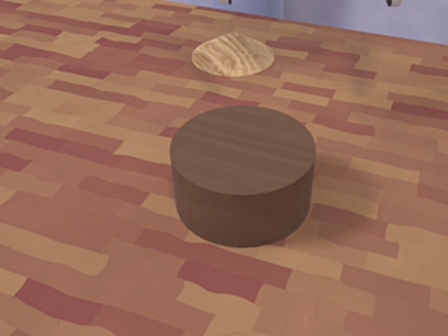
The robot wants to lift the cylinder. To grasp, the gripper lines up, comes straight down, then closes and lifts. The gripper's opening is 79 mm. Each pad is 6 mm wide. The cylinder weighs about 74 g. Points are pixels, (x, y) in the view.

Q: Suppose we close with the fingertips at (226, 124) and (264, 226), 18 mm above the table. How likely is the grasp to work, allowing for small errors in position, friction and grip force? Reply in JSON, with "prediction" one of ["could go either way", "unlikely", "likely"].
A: {"prediction": "likely"}
